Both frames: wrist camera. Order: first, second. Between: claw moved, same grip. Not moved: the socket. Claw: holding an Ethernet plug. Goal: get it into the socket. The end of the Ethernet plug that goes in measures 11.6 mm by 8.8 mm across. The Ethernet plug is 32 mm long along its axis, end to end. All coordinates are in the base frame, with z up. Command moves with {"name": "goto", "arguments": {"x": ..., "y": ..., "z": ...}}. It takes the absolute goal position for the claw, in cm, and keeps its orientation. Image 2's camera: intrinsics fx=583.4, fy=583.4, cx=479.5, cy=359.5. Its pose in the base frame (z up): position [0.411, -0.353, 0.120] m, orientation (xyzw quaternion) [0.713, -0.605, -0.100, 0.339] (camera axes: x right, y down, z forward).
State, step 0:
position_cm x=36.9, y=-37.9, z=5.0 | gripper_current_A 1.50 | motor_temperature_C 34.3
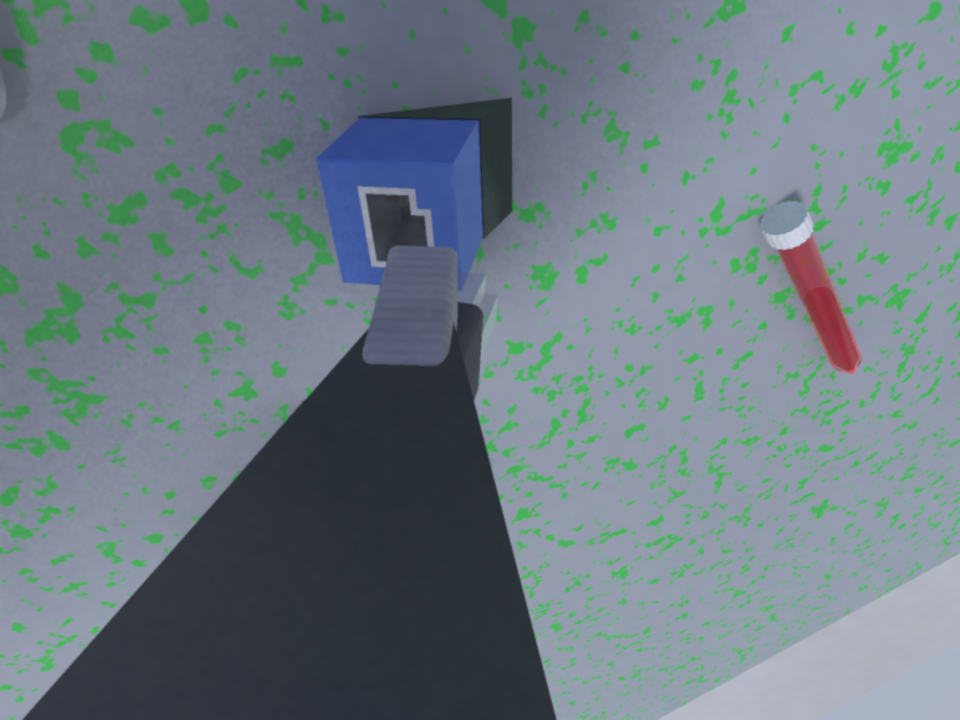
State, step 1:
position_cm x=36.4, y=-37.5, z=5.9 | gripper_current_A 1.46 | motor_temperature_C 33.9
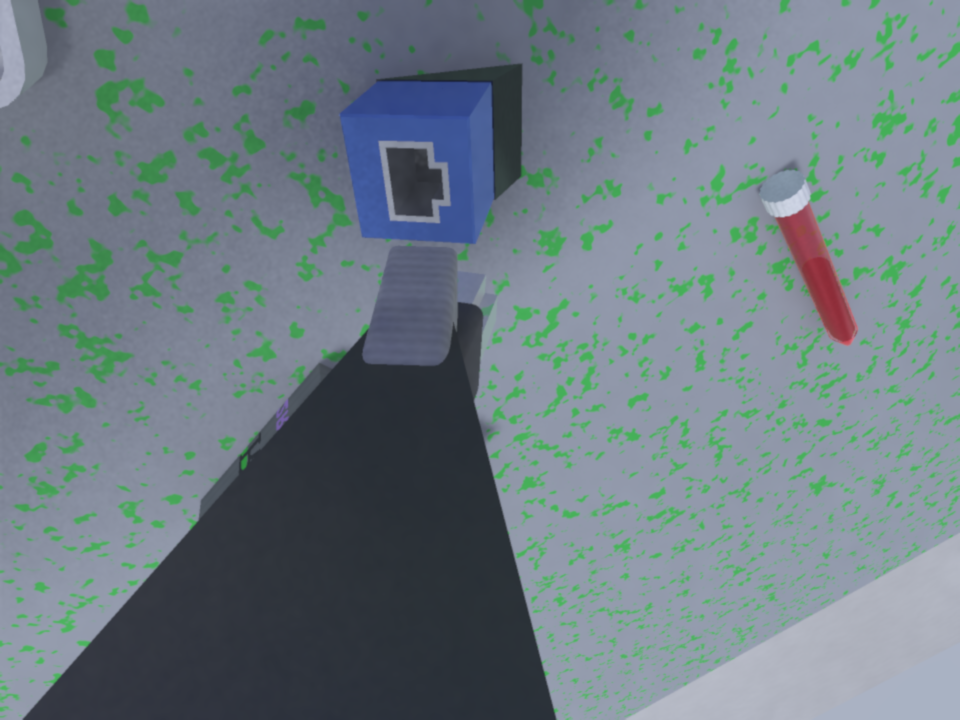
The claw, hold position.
{"name": "goto", "arguments": {"x": 36.4, "y": -37.5, "z": 5.9}}
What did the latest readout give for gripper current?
1.46 A
